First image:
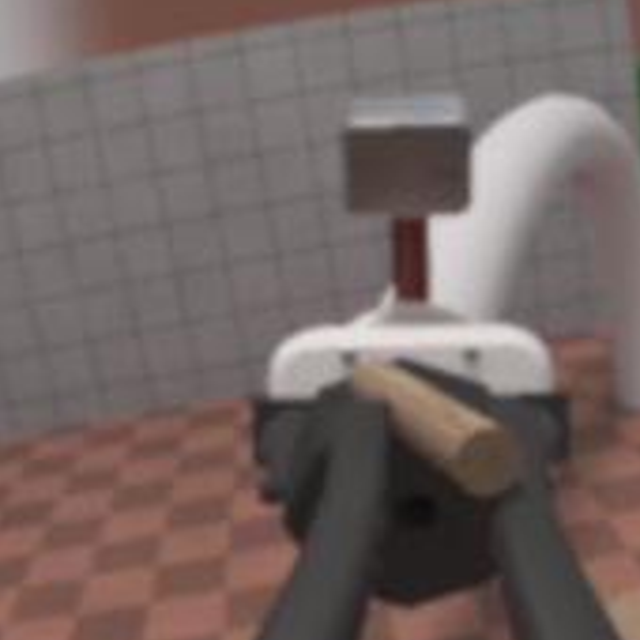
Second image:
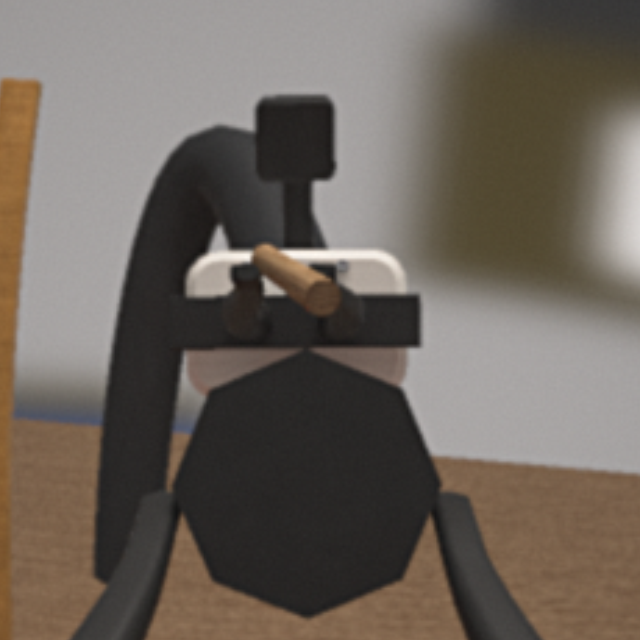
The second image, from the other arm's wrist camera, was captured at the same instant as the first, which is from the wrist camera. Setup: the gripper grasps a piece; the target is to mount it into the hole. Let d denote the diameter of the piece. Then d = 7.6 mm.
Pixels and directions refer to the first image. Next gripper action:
Tilt the piece's tail end 15.5 degrees to the left and 21.9 degrees further from the camera, pivoting on its leading end. Shift the piece 6.8 mm to the right and 32.1 mm further from the camera. Then guide it straight in.
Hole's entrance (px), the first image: (418, 512)
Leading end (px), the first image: (374, 384)
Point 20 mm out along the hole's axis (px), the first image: (420, 591)
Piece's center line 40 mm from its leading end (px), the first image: (462, 444)
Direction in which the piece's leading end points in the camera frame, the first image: [-0.28, -0.13, 0.95]
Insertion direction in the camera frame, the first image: [-0.02, -0.49, 0.87]
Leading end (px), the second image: (323, 297)
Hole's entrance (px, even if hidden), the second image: (293, 461)
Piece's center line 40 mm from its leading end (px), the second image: (273, 264)
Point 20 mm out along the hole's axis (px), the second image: (293, 456)
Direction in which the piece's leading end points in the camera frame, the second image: [0.29, 0.38, -0.88]
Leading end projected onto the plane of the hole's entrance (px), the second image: (325, 289)
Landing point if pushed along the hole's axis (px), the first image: (375, 352)
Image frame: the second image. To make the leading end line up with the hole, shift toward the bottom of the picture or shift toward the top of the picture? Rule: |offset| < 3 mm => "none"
Down
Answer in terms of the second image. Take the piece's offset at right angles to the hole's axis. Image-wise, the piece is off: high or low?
High
